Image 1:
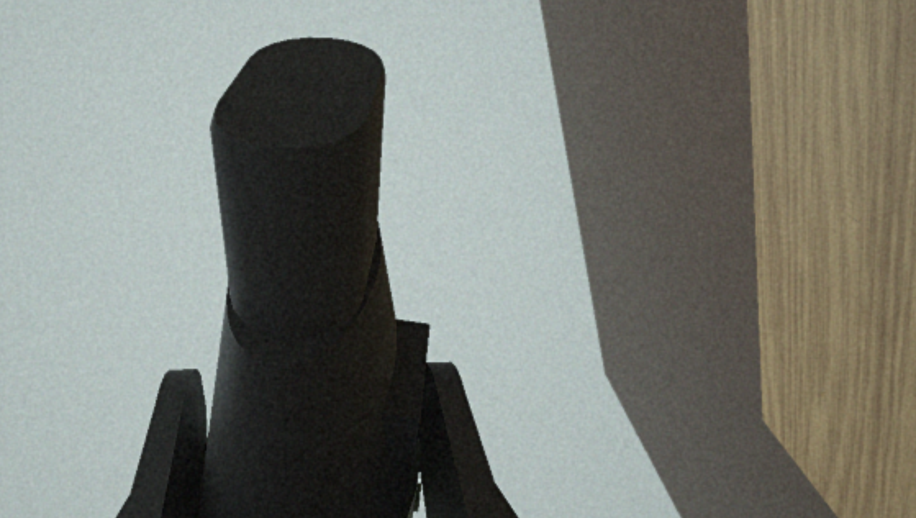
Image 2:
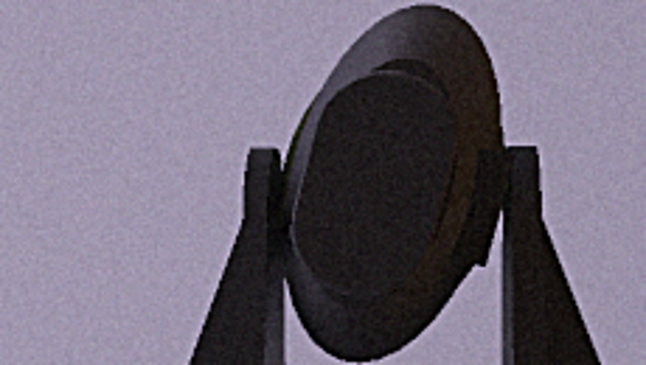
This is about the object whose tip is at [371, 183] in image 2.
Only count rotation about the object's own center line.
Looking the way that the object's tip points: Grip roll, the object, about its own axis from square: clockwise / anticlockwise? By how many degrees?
13.5° anticlockwise
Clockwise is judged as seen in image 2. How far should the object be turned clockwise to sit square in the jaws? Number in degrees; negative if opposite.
-13.5
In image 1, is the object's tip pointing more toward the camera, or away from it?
toward
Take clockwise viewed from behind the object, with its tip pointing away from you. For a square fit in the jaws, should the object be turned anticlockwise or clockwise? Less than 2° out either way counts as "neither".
clockwise
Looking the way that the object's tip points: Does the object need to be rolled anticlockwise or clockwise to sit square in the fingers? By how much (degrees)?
13.5° clockwise
